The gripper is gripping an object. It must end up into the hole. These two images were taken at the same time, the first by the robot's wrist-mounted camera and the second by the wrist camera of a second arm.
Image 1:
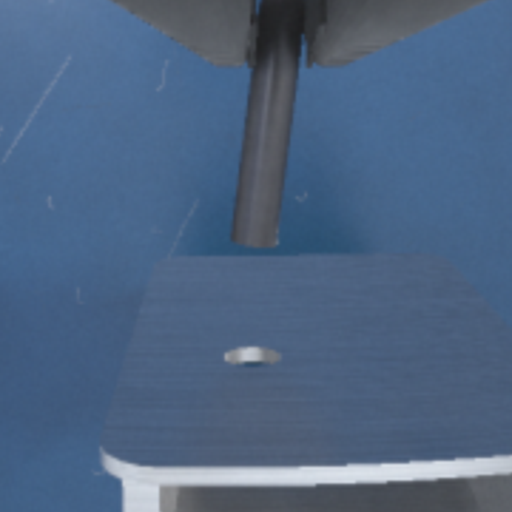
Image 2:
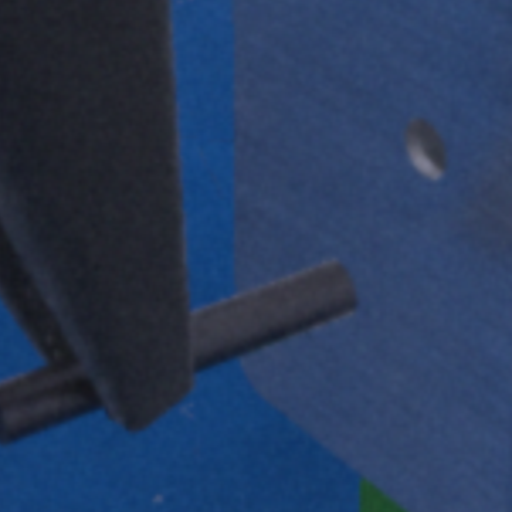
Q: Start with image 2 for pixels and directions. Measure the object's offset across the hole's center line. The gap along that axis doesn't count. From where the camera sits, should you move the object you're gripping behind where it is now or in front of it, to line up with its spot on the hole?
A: In front
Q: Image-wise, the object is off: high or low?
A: Low
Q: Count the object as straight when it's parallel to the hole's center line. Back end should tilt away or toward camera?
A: toward
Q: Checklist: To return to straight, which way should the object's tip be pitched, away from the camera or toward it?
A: The tip should be pitched 6° away from the camera.
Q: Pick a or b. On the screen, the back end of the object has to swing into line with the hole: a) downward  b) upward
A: a
